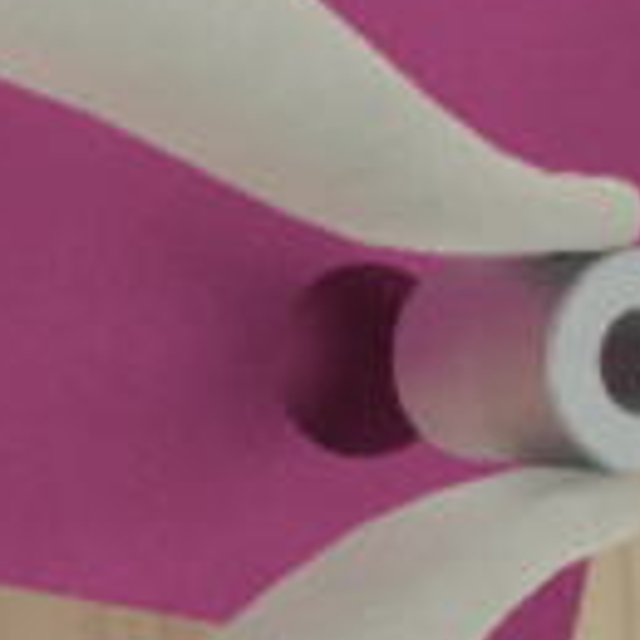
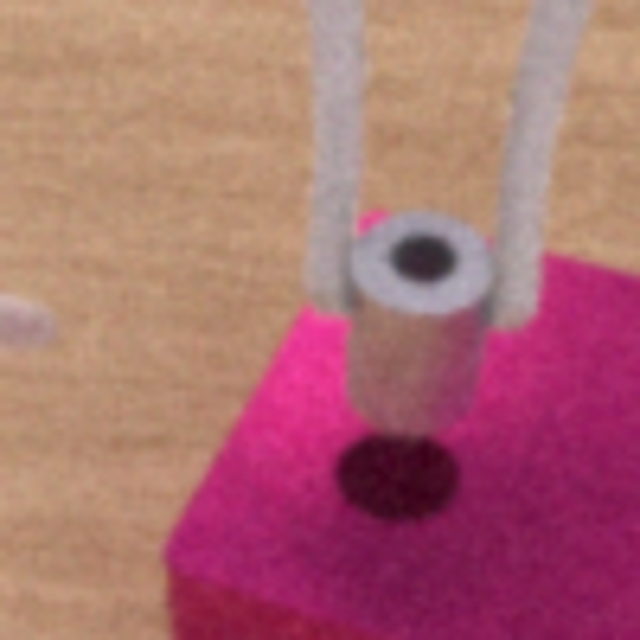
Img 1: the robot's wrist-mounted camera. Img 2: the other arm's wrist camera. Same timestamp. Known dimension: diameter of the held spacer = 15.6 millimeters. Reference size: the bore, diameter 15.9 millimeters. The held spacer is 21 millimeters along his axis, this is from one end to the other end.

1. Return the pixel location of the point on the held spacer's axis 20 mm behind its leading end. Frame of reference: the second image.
(422, 265)

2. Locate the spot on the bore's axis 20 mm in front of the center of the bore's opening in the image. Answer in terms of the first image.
(478, 369)

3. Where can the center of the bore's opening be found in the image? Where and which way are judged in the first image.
(367, 360)

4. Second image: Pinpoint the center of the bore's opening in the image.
(397, 474)

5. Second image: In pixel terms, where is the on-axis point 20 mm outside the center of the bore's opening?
(406, 359)

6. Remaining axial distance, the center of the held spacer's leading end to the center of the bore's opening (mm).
17 mm

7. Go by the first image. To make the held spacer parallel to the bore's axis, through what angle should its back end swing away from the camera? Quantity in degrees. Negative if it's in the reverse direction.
-5

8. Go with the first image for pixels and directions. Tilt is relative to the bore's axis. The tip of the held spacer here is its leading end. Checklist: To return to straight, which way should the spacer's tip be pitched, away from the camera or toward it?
The tip should be pitched 5° away from the camera.

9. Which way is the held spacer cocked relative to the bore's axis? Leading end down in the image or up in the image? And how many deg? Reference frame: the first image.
Down, 1°

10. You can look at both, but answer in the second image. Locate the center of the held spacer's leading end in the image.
(411, 385)

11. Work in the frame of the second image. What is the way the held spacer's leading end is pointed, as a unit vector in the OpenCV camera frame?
[0.04, 0.62, 0.78]

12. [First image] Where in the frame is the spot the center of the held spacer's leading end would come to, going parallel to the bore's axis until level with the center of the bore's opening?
(387, 349)

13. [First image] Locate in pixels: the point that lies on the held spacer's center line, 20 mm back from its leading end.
(635, 361)

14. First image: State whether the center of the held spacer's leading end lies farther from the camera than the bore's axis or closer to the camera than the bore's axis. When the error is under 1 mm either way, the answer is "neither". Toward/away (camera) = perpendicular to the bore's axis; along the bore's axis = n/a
Farther

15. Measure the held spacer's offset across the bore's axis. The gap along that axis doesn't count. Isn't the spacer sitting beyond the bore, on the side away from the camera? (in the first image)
Yes

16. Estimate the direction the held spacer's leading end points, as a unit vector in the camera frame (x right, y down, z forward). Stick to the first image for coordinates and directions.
[-0.63, 0.02, 0.77]

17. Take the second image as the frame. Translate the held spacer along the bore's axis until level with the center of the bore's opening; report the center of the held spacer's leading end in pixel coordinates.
(403, 485)

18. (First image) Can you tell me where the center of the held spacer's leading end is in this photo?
(484, 356)
